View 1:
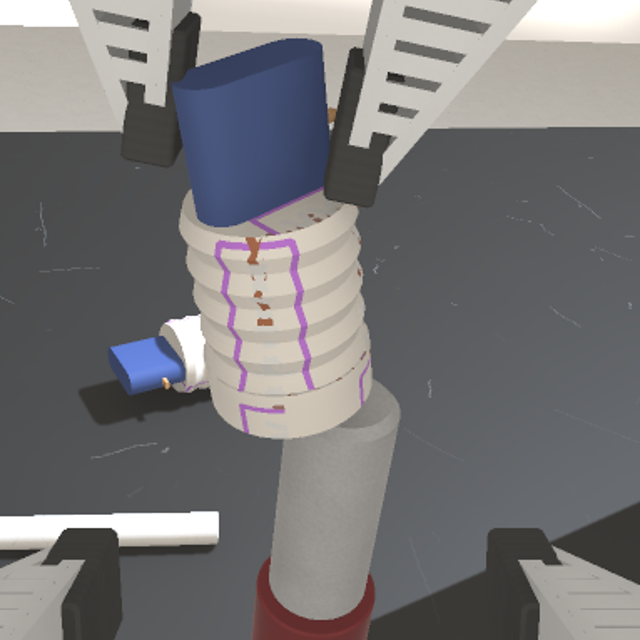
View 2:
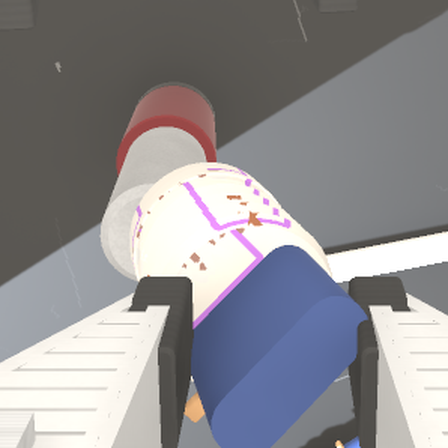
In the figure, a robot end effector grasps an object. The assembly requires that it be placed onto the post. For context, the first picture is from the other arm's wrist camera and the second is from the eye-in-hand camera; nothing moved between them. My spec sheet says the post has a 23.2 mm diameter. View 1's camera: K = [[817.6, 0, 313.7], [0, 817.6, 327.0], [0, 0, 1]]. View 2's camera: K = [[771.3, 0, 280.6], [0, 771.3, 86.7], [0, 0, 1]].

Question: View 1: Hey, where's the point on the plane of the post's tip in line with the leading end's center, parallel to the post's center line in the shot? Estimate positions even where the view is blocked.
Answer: (290, 396)

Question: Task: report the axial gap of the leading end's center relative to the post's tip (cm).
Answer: 0.32 cm

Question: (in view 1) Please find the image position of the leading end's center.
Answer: (291, 383)

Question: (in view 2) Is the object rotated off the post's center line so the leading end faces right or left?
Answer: Left

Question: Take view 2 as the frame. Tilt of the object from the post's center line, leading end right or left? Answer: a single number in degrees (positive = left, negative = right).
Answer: 10.1

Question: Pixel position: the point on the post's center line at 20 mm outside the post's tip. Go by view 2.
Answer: (146, 276)

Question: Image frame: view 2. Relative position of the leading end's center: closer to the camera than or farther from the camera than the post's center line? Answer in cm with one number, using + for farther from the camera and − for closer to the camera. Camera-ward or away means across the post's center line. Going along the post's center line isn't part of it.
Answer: -0.26

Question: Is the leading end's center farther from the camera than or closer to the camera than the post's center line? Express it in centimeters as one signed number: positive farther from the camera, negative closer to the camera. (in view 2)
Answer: -0.26

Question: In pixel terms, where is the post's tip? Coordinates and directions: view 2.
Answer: (153, 237)

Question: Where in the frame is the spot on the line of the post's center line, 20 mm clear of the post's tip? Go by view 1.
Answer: (358, 314)

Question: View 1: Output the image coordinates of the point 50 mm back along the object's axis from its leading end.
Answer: (260, 150)

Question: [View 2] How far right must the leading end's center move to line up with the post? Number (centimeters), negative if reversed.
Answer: -1.10

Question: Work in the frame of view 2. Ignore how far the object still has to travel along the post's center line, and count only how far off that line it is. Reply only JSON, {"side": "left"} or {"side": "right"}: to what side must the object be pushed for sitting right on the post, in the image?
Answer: {"side": "left"}

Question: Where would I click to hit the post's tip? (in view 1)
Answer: (345, 397)

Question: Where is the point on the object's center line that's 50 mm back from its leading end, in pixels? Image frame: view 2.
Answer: (264, 332)

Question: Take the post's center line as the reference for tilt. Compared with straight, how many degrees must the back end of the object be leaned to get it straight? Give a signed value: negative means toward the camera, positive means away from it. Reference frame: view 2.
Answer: +5.0°

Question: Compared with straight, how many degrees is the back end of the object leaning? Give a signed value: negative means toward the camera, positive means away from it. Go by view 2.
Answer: -5.0°

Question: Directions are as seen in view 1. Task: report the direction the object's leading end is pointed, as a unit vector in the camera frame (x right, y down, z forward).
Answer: [0.09, 0.80, 0.59]

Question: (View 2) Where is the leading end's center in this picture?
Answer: (205, 235)

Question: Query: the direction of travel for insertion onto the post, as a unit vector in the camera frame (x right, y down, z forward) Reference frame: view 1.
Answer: [-0.10, 0.84, 0.54]

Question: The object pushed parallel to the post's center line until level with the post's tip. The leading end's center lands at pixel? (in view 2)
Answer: (205, 229)

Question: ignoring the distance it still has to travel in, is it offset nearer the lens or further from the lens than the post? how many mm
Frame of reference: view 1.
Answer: nearer the lens, 1.9 mm

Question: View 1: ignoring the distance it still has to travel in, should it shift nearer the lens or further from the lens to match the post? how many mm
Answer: further from the lens, 1.9 mm

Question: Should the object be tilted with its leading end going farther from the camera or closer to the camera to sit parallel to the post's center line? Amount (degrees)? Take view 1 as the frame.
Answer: Closer, 4.4°

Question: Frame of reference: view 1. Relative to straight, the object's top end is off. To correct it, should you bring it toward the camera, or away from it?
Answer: away
